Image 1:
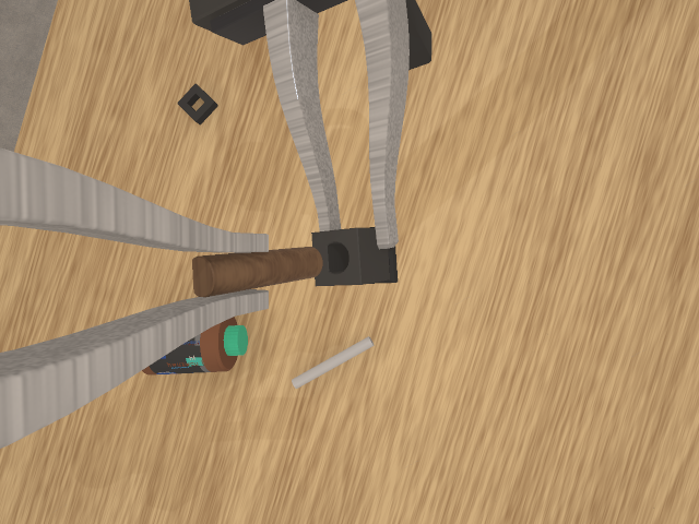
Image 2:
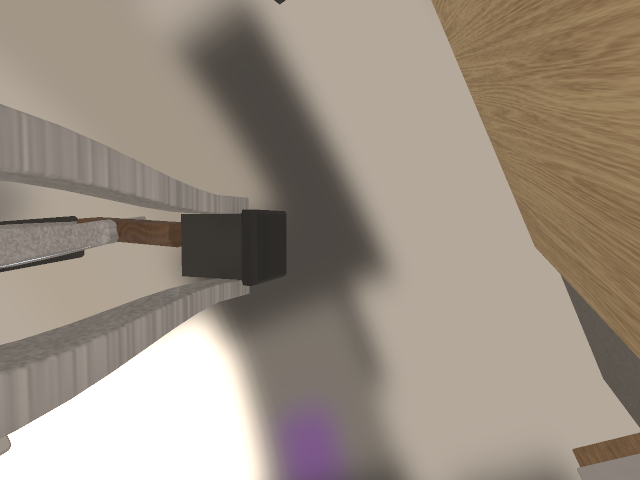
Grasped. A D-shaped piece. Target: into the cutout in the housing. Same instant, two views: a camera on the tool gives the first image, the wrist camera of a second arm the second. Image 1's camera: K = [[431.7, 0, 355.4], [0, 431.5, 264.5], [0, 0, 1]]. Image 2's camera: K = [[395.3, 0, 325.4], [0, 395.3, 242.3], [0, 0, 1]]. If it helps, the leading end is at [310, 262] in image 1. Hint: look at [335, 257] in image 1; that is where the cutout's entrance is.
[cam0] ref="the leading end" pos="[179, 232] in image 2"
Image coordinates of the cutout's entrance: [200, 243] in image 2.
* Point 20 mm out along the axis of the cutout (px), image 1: [303, 260]
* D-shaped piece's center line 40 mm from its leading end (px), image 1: [225, 273]
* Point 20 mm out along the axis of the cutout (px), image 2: [157, 242]
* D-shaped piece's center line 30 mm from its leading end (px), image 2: [121, 227]
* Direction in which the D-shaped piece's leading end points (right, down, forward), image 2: [0.93, 0.07, -0.37]
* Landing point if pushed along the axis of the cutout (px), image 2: [201, 232]
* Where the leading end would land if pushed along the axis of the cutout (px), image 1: [326, 260]
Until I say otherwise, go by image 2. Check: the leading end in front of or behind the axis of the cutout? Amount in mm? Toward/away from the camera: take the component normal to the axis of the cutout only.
Behind, 0.7 mm
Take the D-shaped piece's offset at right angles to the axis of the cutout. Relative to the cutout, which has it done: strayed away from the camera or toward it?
away
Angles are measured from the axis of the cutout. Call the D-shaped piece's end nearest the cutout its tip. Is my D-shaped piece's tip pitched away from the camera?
No.
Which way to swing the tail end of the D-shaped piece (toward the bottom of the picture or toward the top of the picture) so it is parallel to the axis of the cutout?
Down
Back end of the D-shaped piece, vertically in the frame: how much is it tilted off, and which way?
3°, up
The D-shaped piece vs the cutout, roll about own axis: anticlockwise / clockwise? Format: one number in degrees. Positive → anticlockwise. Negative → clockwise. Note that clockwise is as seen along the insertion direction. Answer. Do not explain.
-5
